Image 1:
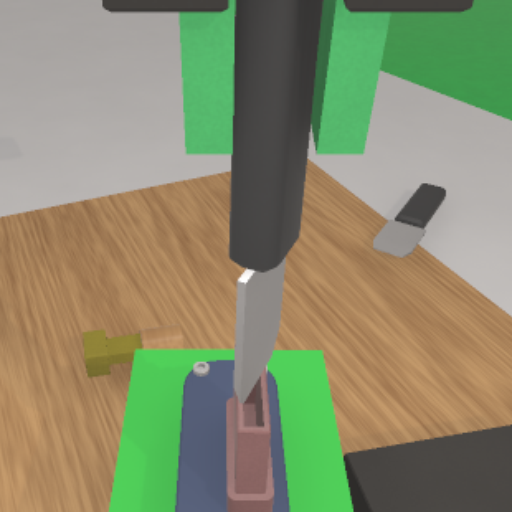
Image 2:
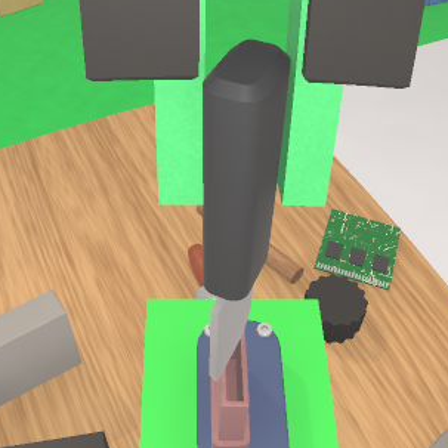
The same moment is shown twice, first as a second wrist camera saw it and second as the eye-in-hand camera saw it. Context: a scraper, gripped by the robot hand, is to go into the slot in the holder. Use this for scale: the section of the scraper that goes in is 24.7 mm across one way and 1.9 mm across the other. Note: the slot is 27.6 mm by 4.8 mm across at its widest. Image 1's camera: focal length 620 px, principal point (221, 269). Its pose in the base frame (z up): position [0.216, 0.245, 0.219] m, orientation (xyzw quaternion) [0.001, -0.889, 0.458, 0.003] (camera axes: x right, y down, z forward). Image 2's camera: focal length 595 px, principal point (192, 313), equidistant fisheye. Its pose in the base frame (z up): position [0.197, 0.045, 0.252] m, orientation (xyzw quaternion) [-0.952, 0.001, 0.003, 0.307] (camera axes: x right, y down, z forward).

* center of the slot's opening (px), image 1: (251, 383)
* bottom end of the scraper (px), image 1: (256, 378)
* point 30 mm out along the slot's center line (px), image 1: (256, 288)
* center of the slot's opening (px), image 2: (233, 358)
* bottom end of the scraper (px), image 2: (229, 355)
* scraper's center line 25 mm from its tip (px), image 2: (233, 304)
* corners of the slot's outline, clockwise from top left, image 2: (223, 319), (239, 319), (243, 401), (226, 401)
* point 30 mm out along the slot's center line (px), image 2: (239, 295)
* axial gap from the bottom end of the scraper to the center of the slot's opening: 1.7 mm
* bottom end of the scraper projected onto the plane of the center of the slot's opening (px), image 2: (229, 358)
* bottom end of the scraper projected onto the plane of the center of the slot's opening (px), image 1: (256, 383)
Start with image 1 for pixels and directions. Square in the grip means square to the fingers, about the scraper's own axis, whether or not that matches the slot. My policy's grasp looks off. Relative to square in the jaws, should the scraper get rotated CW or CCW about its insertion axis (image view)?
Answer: CCW
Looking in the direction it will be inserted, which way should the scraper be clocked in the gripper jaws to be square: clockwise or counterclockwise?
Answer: Counterclockwise
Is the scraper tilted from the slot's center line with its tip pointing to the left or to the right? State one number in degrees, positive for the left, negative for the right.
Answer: 0.4
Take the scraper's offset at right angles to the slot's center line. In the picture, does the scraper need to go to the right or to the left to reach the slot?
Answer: It needs to go to the left.
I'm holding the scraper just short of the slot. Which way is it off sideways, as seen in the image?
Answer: Right.
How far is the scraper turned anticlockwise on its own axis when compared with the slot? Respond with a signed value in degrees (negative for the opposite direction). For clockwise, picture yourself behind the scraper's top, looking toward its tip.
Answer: -25.3
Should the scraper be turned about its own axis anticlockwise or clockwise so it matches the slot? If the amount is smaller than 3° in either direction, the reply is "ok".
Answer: anticlockwise
